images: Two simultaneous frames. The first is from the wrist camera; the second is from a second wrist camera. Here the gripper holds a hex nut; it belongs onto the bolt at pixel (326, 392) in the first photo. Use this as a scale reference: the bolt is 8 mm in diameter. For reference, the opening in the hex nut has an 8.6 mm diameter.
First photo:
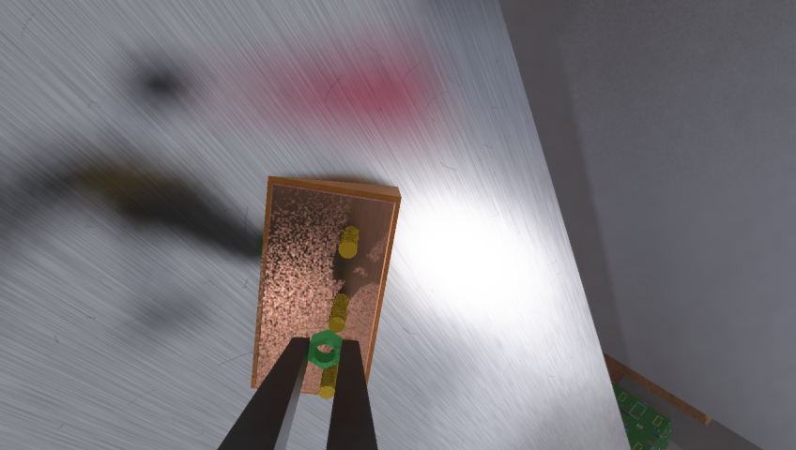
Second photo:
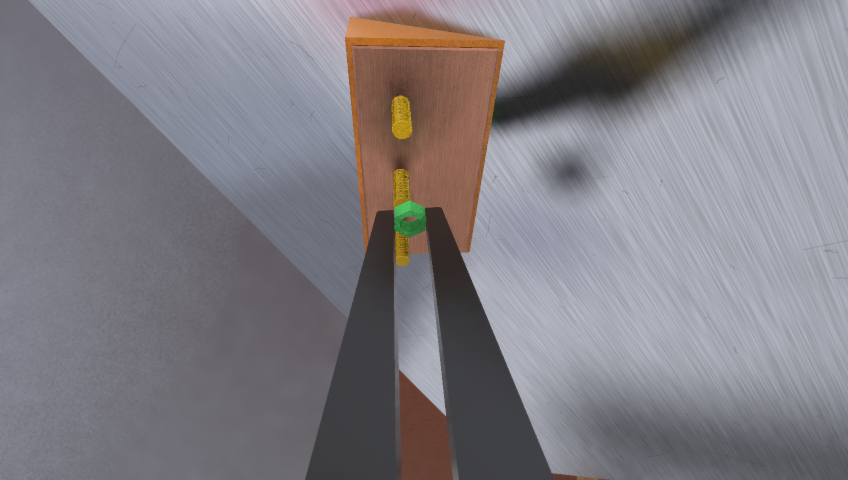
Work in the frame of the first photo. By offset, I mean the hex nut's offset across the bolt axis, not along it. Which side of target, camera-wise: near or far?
Near.
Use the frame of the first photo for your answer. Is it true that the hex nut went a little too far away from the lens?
No
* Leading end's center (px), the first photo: (326, 343)
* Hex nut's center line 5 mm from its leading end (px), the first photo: (325, 351)
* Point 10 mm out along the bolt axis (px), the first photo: (323, 408)
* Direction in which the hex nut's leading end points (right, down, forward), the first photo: [-0.06, -0.27, 0.96]
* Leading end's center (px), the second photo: (409, 214)
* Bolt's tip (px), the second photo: (402, 130)
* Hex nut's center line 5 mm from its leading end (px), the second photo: (410, 221)
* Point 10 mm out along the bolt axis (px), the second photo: (403, 143)
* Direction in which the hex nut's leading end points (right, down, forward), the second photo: [-0.07, -0.68, 0.73]
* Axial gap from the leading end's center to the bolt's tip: 10.2 mm
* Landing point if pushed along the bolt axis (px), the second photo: (408, 199)
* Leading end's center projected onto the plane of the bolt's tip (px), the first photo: (329, 330)
